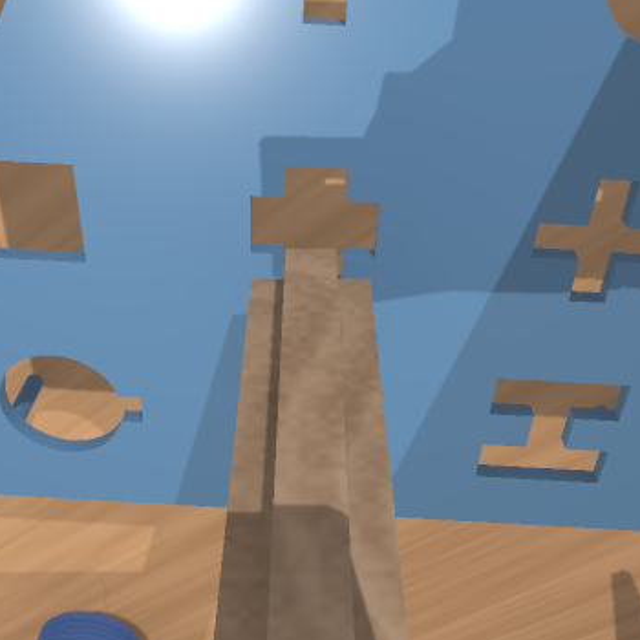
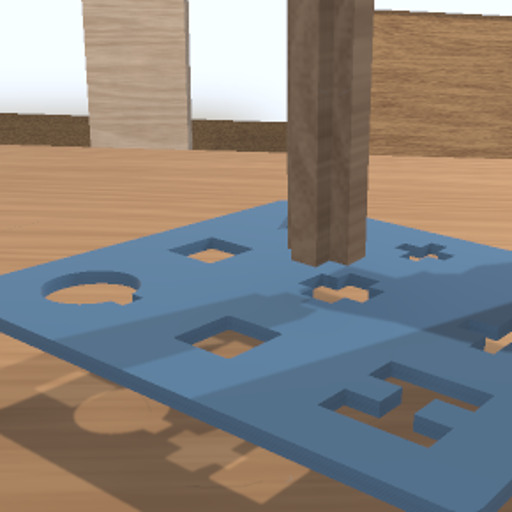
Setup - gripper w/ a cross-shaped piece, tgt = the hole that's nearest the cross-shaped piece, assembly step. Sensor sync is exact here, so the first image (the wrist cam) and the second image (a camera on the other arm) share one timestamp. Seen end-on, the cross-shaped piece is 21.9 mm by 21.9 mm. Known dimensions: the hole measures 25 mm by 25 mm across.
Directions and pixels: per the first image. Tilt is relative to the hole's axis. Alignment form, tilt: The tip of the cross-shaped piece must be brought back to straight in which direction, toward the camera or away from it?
The tip must be brought back 3° away from the camera.
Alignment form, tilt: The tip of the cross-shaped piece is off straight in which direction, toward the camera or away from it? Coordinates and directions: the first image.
The tip is off straight by 3° toward the camera.
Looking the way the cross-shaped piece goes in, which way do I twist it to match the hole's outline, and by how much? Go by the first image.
Clockwise, 2°
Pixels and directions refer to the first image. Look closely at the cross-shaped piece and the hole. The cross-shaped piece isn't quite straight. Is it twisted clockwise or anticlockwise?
anticlockwise
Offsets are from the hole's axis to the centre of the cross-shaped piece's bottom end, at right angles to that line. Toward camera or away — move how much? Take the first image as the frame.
8.1 mm toward the camera.
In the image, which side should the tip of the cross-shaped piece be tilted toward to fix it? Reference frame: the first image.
Right
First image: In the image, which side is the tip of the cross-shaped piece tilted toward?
Left
